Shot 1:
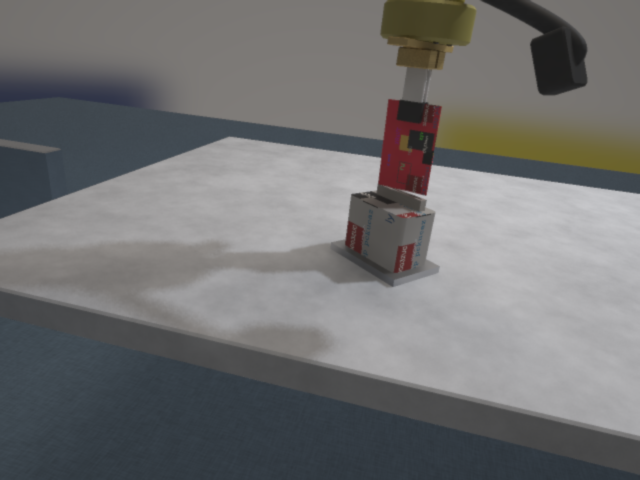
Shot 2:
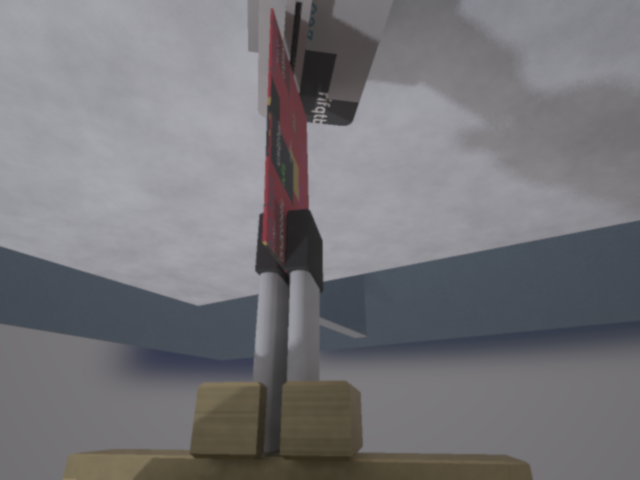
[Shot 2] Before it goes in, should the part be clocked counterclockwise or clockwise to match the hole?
clockwise
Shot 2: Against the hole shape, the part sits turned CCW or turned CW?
CCW
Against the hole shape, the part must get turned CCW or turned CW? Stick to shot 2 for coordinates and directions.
CW
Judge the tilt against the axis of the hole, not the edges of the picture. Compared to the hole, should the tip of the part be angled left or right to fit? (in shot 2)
Right.
